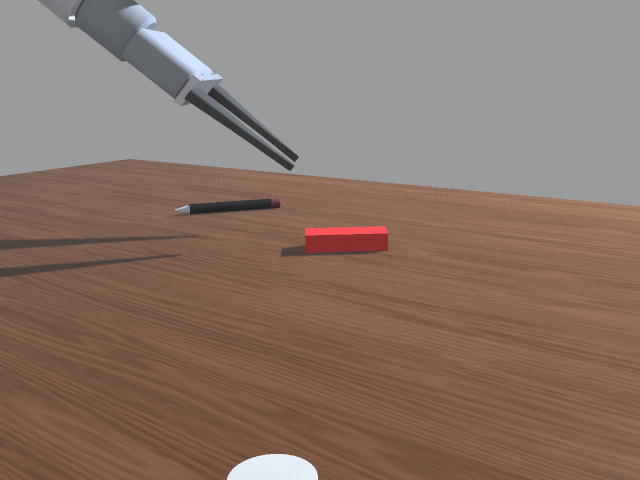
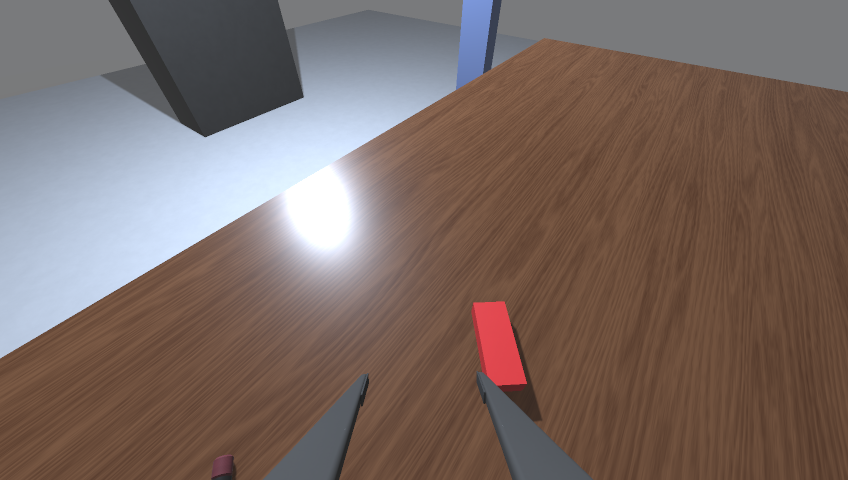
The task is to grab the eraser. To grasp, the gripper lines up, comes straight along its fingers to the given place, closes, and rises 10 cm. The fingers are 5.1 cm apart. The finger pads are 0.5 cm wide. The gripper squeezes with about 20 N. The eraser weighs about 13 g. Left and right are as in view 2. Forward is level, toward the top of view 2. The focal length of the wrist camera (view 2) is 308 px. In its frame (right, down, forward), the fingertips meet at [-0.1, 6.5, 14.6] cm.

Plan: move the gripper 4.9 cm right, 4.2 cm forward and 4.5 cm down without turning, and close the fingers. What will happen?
It's held firmly, and lifts cleanly.

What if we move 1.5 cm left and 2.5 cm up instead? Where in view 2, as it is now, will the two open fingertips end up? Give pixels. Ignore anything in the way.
[324, 356] and [447, 354]
